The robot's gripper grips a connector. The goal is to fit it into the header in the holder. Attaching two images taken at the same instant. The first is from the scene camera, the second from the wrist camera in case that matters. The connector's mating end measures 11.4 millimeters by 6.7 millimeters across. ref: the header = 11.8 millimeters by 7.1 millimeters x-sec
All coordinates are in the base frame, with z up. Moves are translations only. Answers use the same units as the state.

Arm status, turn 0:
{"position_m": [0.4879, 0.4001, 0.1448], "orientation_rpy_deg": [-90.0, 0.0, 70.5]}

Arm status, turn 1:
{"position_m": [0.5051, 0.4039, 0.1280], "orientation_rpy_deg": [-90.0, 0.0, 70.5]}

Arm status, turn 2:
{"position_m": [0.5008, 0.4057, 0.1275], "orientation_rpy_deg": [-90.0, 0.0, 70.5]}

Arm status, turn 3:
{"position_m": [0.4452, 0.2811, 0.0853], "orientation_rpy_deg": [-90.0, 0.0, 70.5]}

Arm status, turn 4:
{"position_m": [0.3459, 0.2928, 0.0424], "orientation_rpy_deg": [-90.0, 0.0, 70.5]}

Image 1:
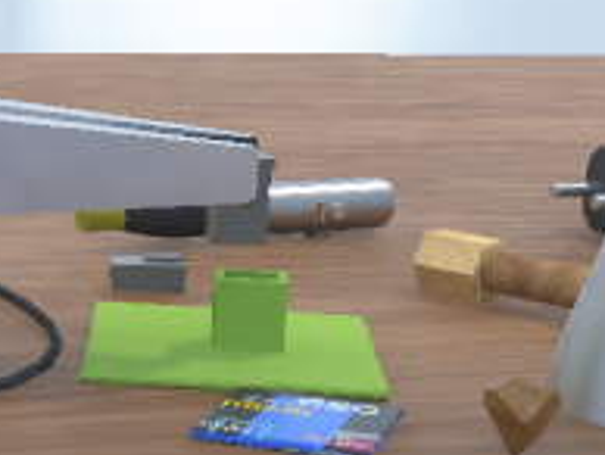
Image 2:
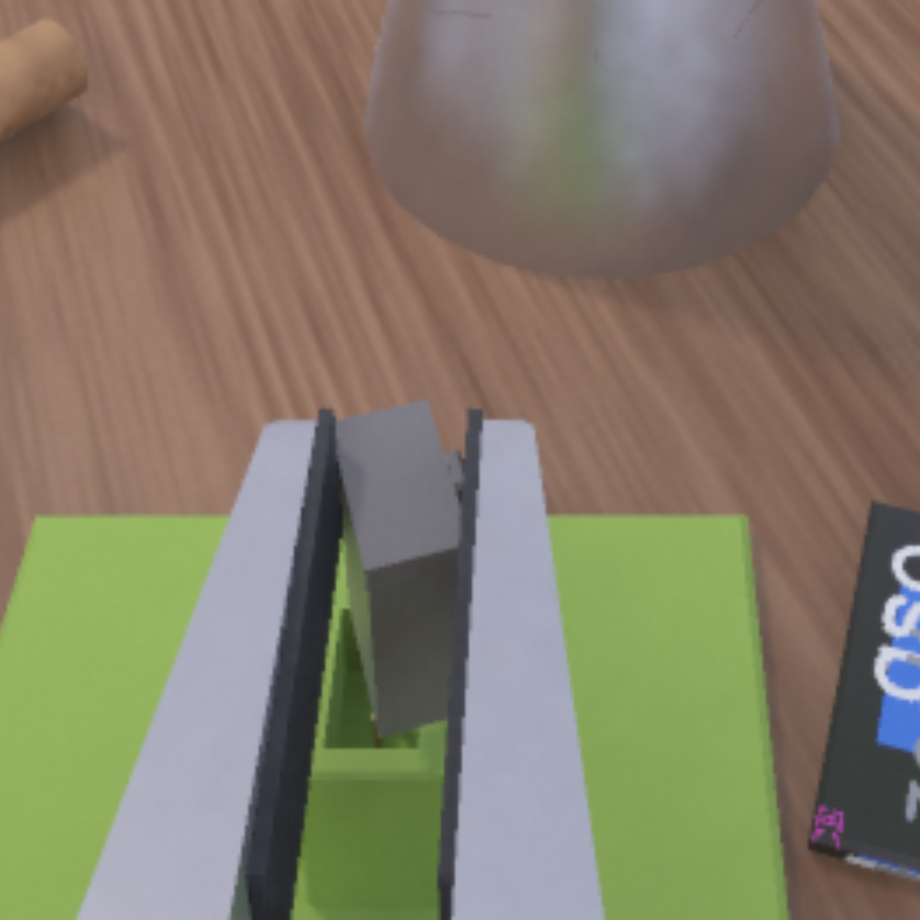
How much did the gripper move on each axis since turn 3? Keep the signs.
[-0.0993, 0.0117, -0.0429]

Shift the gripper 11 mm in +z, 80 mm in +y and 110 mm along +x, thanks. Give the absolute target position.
[0.4559, 0.3728, 0.0534]
